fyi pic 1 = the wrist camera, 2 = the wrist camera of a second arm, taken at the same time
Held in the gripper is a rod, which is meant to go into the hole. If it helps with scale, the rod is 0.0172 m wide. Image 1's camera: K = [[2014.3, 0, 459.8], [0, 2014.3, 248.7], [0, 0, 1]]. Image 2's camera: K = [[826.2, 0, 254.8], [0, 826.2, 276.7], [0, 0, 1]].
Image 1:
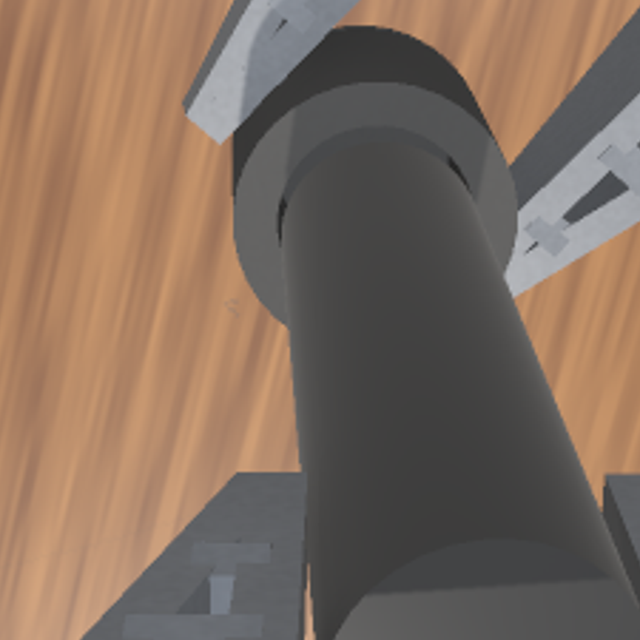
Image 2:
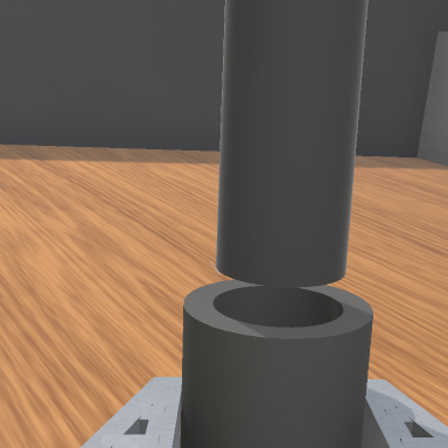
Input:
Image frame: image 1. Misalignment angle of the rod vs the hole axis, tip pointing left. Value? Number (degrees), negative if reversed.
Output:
0
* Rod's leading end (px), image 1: [380, 238]
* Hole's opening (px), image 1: [376, 221]
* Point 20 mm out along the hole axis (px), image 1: [394, 295]
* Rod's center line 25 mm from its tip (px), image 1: [405, 339]
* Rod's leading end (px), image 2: [280, 268]
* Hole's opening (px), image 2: [278, 305]
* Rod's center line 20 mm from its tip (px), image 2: [289, 114]
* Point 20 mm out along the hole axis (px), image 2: [286, 155]
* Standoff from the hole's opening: 5 mm
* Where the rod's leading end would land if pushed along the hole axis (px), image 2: [278, 305]
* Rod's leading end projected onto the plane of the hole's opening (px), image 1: [376, 220]
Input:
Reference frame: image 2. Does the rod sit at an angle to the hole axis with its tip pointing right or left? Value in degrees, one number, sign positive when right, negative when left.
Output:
0
